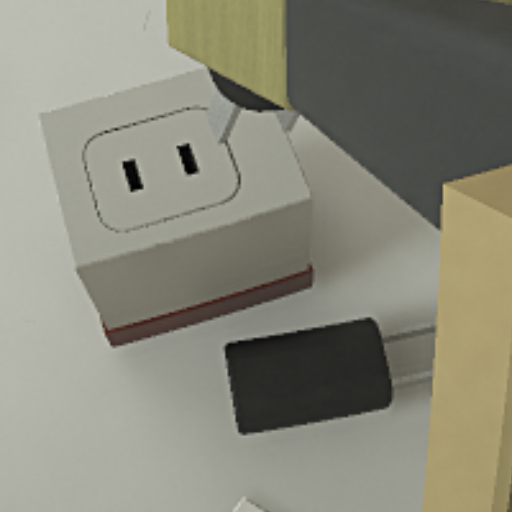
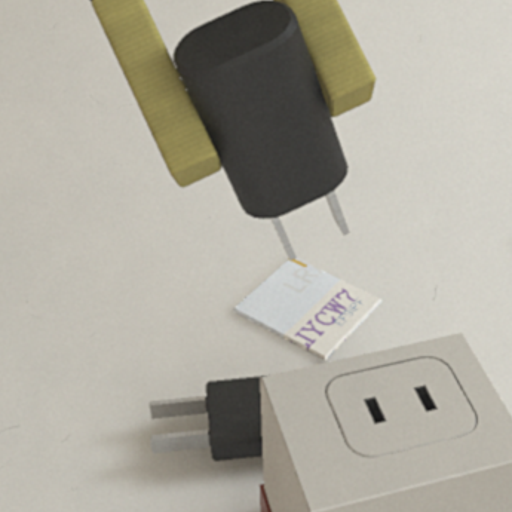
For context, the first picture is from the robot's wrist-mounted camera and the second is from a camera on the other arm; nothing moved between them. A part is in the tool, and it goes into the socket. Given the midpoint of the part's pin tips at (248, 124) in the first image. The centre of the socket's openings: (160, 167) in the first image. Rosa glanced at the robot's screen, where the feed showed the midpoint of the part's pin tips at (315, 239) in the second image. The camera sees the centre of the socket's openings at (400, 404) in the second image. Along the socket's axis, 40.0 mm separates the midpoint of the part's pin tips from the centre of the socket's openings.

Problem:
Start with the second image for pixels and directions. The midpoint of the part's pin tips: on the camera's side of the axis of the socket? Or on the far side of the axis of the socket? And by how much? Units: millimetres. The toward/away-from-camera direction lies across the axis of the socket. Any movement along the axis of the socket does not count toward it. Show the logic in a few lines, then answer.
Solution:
The second image: bottom at (315, 239), socket at (400, 404)
The first image: bottom at (248, 124), socket at (160, 167)
Let g be the gap along the axis, d the offset away from the second image's camera, and s the offset to the right in the second image
s ≈ -21.3 mm
In the second image it looks 33.1 mm out along the axis: 0.65 g + 0.76 d + 0.05 s = 33.1
In the first image it looks 3.8 mm out along the axis: 0.47 g - 0.84 d + 0.28 s = 3.8
Solving: g = 40.0 mm, d = 10.8 mm
Answer: 10.8 mm to the far side

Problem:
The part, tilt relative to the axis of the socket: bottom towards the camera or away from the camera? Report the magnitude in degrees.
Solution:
6° away

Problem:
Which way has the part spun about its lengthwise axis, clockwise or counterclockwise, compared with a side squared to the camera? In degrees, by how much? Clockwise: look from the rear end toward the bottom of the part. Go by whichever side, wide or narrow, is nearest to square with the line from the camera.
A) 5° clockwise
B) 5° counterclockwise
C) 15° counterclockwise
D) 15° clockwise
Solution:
B

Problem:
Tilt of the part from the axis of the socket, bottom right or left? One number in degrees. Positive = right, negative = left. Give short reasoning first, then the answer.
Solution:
Bottom at (315, 239)
50 mm back along its center line: (240, 54)
If it were straight, that would be at (319, 32)
The difference has a component of 75.8 px left
At about 5.41 px/mm, that's 75.8 / 5.41 = 14.0 mm
Its rear end leans asin(14.0 / 50) = 16° that way, so its bottom points right
Answer: 16

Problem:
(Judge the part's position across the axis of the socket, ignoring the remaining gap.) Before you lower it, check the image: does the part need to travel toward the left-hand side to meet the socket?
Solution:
No

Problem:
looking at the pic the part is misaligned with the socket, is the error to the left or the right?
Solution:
to the left
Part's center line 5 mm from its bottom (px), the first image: (256, 108)
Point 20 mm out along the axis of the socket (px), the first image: (149, 122)
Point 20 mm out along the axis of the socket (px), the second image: (406, 344)
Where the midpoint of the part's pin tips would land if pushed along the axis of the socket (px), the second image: (313, 364)
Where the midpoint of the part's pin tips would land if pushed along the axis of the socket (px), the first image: (254, 216)

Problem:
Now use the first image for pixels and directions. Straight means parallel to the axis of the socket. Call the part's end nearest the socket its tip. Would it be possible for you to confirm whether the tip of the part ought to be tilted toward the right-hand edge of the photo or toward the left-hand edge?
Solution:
It ought to be tilted toward the right-hand edge.

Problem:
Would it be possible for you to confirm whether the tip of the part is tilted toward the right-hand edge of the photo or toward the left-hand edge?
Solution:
It is tilted toward the left-hand edge.
